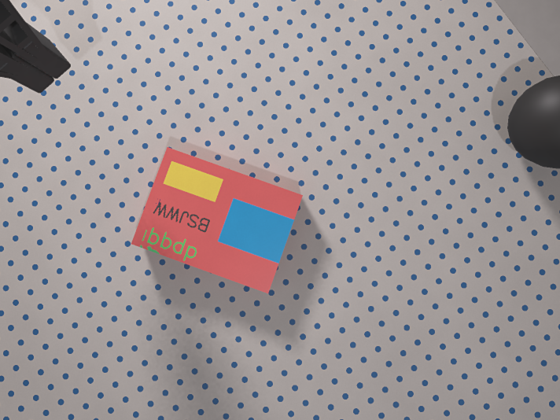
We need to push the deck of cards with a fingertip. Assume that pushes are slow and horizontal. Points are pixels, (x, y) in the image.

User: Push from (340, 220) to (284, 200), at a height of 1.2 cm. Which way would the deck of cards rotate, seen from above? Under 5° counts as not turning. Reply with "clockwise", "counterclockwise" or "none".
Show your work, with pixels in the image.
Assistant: In the image, it goes mostly left.
The center of mass is at (219, 219).
The push's line passes above the center of mass.
Pushing left, above the center of mass, turns it counterclockwise.
Answer: counterclockwise
